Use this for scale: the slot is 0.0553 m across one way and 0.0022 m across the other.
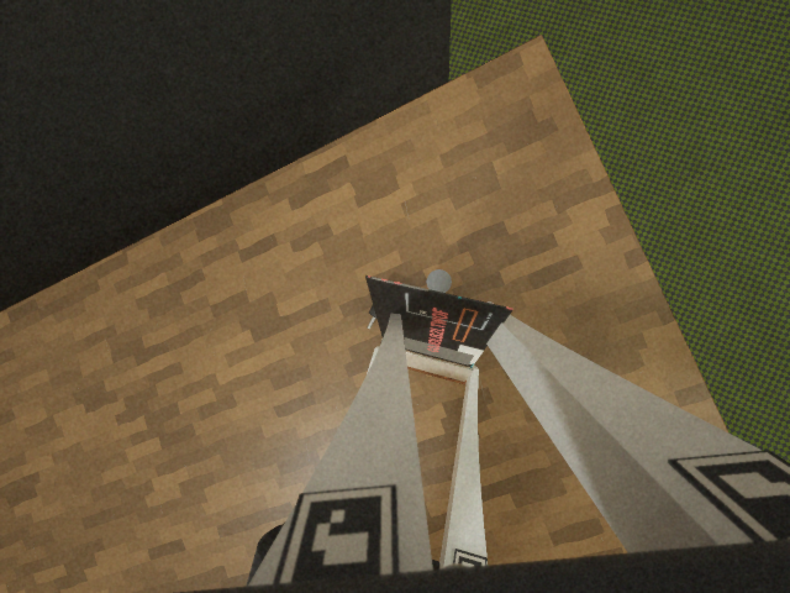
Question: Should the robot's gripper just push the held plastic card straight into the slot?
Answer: Yes. It's lined up and straight, so push it straight in.
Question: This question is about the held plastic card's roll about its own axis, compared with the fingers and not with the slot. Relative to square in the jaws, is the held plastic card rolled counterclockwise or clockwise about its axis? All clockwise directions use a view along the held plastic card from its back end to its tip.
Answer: clockwise
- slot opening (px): x=426, y=354
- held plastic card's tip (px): x=427, y=354
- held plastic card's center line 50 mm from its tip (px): x=431, y=326
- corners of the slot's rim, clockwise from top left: x=383, y=341, x=472, y=364, x=471, y=368, x=382, y=344
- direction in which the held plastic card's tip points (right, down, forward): [0.06, 0.43, 0.90]
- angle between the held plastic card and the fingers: 43 degrees
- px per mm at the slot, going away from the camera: 1.6
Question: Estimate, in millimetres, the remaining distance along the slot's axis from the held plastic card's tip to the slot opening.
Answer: Unclear at this size: roughly 0 to 11 mm. A closer look would settle it.
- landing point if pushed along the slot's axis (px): x=427, y=355
